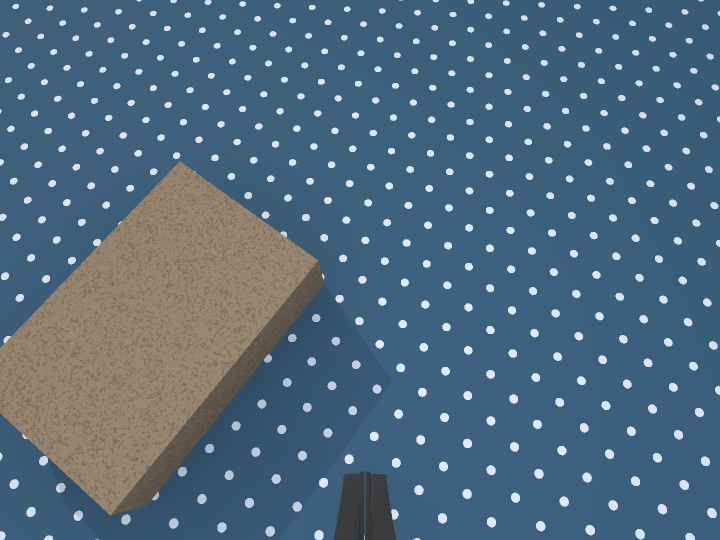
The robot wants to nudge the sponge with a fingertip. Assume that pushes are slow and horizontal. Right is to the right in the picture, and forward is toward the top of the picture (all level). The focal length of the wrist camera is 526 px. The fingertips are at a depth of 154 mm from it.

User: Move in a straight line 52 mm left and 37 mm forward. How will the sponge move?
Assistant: It slides along with almost no turn.
